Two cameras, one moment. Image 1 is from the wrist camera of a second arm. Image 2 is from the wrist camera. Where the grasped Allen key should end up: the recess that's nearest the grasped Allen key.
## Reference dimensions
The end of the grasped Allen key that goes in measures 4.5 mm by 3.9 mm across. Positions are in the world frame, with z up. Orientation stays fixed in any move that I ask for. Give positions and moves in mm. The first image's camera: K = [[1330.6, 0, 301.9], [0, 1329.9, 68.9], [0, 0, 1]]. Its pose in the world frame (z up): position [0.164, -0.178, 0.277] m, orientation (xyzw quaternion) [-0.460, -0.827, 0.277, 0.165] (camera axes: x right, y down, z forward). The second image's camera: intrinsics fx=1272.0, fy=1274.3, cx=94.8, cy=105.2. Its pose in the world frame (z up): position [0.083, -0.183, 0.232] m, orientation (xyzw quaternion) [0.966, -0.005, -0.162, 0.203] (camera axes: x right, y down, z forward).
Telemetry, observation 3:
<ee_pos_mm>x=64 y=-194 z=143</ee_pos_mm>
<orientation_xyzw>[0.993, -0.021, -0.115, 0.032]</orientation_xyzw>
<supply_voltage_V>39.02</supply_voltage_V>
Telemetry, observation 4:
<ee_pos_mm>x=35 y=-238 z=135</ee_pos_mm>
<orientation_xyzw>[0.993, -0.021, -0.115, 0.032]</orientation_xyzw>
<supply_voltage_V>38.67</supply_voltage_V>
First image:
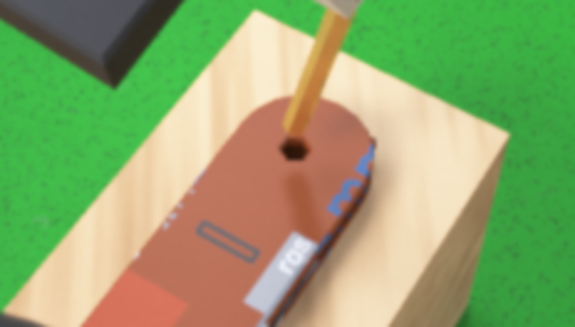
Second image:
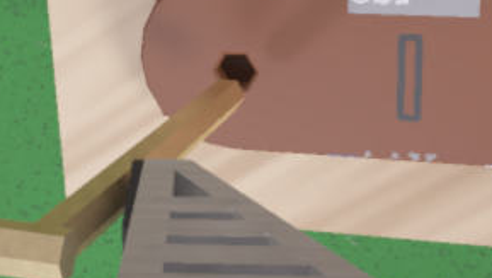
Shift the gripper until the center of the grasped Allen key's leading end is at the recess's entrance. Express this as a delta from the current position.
x=-1 y=0 z=-8
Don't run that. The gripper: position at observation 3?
x=64 y=-194 z=143
